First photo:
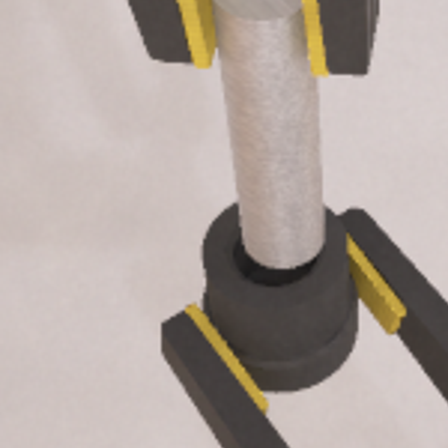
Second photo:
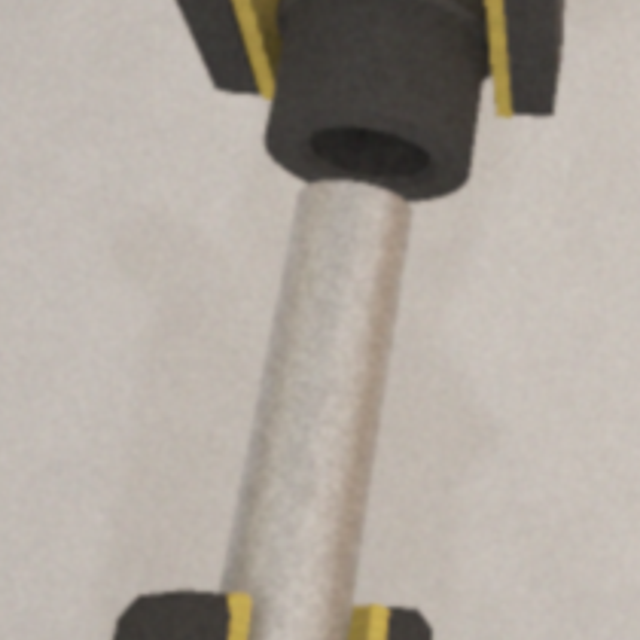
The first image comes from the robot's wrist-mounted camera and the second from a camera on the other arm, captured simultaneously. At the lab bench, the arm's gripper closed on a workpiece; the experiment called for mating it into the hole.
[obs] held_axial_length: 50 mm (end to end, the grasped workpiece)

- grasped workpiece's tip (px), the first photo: (284, 235)
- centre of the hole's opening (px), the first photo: (275, 248)
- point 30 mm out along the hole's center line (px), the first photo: (263, 119)
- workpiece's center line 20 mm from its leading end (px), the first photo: (276, 149)
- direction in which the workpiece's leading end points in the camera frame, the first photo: [-0.10, 0.62, 0.78]
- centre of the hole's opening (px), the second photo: (368, 159)
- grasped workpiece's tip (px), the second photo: (355, 205)
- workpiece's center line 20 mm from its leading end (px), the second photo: (323, 389)
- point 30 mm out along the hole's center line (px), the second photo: (321, 427)
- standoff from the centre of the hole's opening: 7.0 mm
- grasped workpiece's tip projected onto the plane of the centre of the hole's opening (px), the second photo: (365, 146)
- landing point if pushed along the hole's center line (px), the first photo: (286, 261)
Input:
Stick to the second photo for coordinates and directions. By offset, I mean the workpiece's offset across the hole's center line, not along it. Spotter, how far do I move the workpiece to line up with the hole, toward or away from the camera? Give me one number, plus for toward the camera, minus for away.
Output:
-3.1 mm
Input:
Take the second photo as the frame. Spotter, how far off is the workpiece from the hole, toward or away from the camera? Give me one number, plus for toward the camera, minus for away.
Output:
+3.1 mm
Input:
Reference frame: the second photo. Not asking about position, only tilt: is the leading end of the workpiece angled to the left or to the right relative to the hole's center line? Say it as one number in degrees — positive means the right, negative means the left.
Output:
0
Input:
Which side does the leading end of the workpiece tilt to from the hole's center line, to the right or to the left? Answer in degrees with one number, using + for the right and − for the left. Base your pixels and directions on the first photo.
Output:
0
